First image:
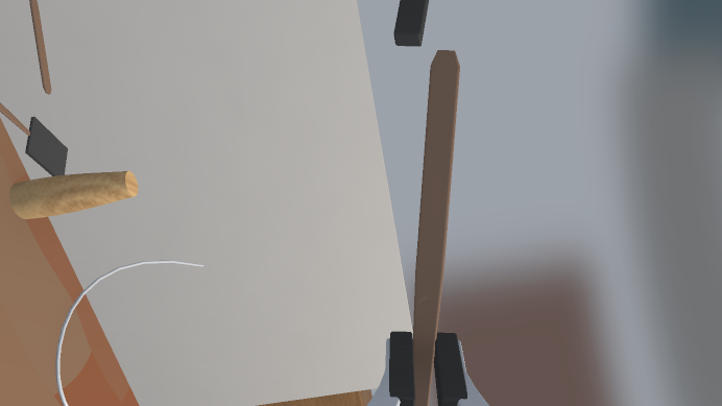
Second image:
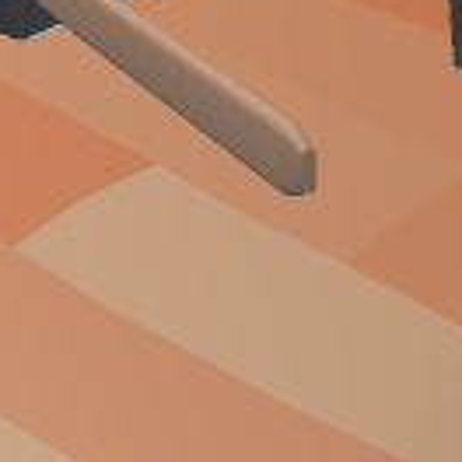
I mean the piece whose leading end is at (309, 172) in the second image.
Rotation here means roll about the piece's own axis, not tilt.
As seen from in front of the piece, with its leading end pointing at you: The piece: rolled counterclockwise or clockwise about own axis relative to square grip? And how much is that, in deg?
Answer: 8° clockwise
